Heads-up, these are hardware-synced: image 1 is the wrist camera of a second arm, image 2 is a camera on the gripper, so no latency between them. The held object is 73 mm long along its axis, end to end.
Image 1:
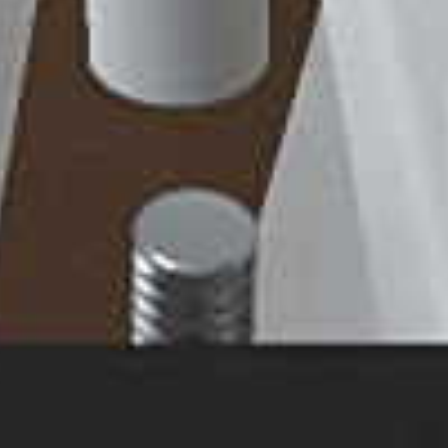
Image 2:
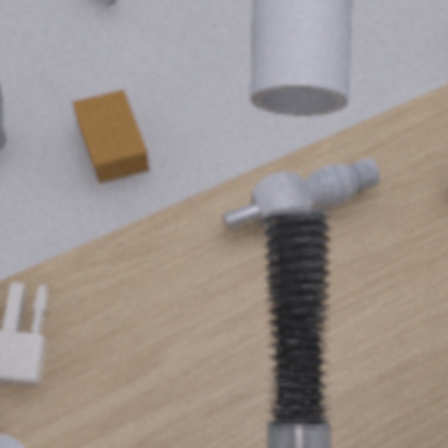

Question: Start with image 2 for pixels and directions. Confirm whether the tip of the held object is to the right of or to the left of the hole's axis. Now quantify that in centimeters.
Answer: 0.01 cm right
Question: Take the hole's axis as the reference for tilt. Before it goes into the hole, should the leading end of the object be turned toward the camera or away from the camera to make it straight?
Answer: toward
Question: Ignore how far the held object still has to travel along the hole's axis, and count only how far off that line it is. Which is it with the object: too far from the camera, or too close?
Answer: Too far from the camera, 1.6 mm.
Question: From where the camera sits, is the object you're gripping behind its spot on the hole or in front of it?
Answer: Behind
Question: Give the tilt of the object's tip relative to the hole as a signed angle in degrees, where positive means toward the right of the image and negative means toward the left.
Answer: -2.2°
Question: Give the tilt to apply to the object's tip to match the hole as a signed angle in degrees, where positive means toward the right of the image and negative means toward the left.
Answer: +2.2°
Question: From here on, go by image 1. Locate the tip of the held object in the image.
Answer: [196, 227]
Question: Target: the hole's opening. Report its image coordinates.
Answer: [179, 50]
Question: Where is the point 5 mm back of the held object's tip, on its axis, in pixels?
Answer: [194, 276]
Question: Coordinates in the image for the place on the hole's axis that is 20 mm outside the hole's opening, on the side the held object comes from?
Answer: [178, 247]
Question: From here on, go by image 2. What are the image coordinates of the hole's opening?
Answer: [299, 101]
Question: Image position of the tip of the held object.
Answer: [296, 214]
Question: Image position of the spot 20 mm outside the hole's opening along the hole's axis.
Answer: [295, 225]
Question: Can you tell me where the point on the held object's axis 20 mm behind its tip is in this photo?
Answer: [298, 331]
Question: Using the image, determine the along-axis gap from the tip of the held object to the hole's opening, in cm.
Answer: 1.78
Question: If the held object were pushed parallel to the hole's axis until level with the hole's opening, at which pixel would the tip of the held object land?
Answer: [300, 104]
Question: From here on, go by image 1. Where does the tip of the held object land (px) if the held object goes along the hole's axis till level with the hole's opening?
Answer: [196, 50]
